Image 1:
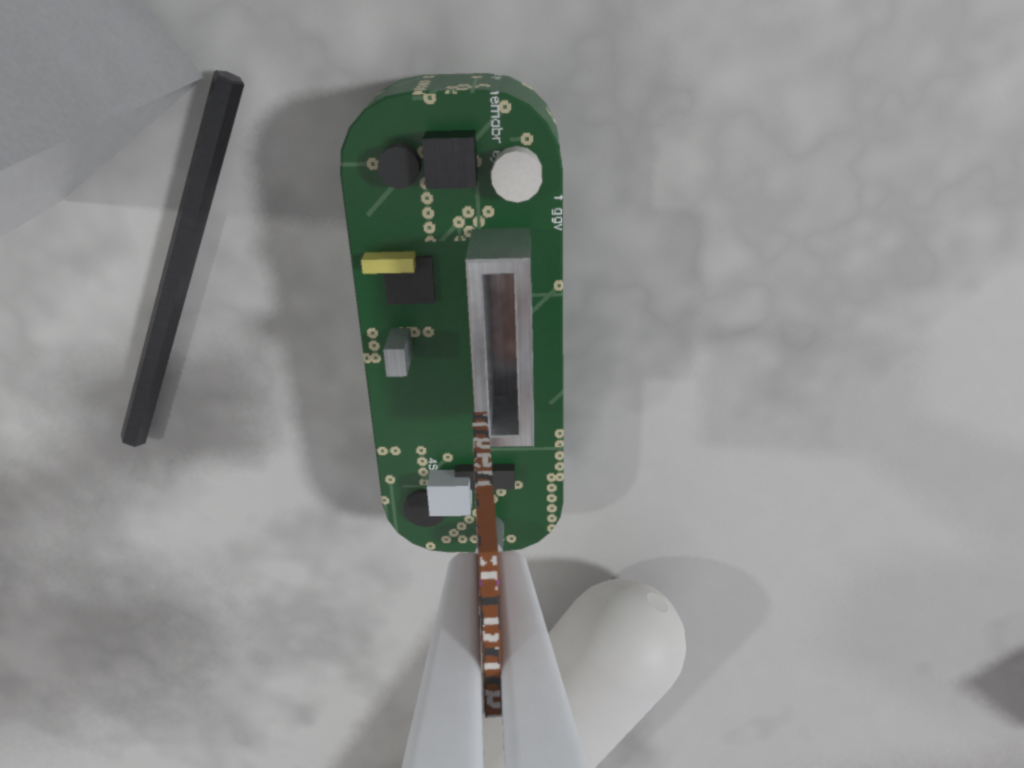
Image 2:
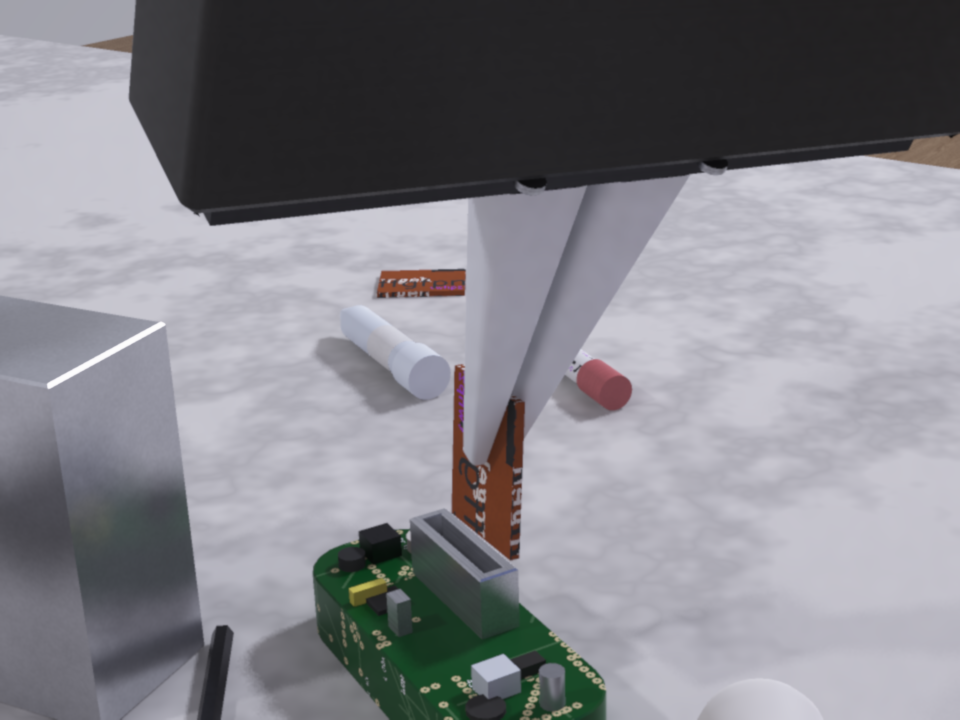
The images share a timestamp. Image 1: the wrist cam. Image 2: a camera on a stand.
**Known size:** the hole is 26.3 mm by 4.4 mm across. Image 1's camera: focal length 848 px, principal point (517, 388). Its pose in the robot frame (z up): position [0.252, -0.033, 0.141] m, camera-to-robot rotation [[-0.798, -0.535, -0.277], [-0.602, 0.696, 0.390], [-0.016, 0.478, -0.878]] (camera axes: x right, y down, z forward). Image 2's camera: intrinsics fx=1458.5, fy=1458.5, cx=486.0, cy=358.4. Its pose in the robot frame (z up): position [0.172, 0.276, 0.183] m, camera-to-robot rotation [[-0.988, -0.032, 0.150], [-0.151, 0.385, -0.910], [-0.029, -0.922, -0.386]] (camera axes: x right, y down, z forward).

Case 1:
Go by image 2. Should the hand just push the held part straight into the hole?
Not yet. Swing the held part's rear end 3 deg left and 4 deg toward the camera, pivoting on its leading end. Move the held part 4.6 mm left and 14.9 mm away from the camera. Then push it straight in.
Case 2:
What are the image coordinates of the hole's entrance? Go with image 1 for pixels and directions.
(501, 359)
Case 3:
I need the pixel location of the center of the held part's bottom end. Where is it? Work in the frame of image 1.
(482, 484)
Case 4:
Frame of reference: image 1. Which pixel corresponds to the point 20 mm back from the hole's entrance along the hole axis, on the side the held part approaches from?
(496, 431)
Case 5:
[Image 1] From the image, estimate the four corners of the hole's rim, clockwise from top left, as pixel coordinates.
(482, 275), (514, 274), (519, 435), (490, 436)
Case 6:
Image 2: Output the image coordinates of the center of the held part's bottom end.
(484, 535)
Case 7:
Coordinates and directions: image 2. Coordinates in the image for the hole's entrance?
(462, 542)
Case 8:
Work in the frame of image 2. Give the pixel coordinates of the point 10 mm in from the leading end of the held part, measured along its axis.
(485, 489)
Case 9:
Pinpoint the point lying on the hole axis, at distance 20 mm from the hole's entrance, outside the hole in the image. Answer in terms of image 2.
(458, 456)
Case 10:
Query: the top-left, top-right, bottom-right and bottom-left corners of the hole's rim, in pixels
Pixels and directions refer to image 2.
(423, 519), (441, 513), (503, 566), (484, 572)
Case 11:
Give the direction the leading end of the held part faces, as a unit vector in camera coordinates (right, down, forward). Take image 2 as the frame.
[-0.03, 0.95, 0.32]
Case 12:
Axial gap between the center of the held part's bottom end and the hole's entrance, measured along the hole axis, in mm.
9.7 mm
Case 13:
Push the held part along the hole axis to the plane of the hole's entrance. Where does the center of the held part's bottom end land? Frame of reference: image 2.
(485, 578)
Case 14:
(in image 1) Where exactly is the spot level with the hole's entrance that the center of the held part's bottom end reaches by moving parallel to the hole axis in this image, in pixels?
(485, 448)
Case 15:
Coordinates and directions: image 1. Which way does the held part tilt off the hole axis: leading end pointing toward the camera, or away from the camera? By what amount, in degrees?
3 deg away
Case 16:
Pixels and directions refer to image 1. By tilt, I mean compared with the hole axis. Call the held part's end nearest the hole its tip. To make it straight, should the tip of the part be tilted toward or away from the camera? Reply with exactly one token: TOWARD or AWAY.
TOWARD
